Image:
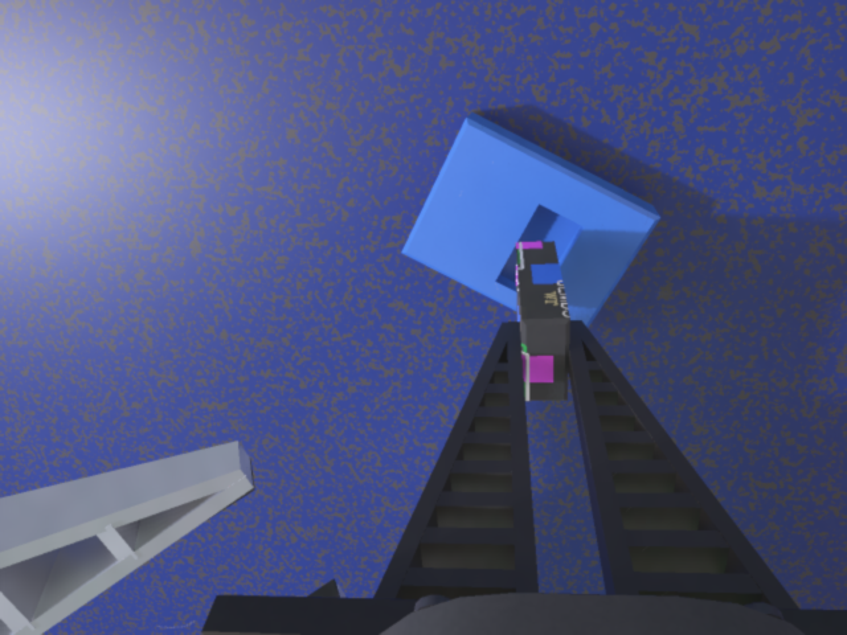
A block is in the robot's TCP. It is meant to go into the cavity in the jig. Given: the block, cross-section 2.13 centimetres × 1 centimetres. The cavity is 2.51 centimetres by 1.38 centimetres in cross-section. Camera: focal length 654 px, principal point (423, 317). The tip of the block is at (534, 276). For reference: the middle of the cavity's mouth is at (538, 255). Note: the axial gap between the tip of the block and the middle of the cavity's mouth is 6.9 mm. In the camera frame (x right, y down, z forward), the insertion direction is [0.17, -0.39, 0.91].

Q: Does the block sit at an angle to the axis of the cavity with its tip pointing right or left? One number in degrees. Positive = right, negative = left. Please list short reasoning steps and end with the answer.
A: Tip at (534, 276)
30 mm back along its center line: (542, 335)
If it were straight, that would be at (533, 320)
The difference has a component of 9.5 px right
At about 4.45 px/mm, that's 9.5 / 4.45 = 2.1 mm
Its rear end leans asin(2.1 / 30) = 4° that way, so its tip points left
Answer: -4
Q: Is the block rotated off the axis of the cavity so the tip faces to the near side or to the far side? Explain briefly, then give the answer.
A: Tip at (534, 276)
30 mm back along its center line: (542, 335)
If it were straight, that would be at (533, 320)
The difference has a component of 15.1 px to the far side
At about 4.01 px/mm, that's 15.1 / 4.01 = 3.8 mm
Its rear end leans asin(3.8 / 30) = 7° that way, so its tip points to the near side
Answer: Near side
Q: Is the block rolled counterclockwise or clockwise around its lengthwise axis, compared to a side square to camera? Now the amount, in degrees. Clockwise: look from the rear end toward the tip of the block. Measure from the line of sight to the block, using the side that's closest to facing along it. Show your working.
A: Across its tip, its midline runs from (519, 277) to (550, 276)
Square to the camera, that would run from (519, 278) to (550, 274)
So it's rolled about 6° clockwise
Answer: 6° clockwise
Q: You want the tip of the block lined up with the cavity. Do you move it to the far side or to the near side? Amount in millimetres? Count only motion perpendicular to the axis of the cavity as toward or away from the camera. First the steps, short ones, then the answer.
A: Tip at (534, 276), cavity at (538, 255)
Gap along the axis ≈ 6.9 mm
Pushed straight in, it lands at (535, 268)
Its miss has a component of 13.6 px to the far side
Scale that way ≈ 3.45 px/mm
Offset = 13.6 / 3.45 = 3.9 mm
Answer: 3.9 mm to the near side
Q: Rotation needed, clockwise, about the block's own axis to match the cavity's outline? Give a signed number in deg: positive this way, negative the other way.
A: +29
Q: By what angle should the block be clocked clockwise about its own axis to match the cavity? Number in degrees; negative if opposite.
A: +29
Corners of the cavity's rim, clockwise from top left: (538, 203), (584, 227), (538, 303), (495, 281)
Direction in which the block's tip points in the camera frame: [0.09, -0.50, 0.86]
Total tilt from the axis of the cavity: 8°
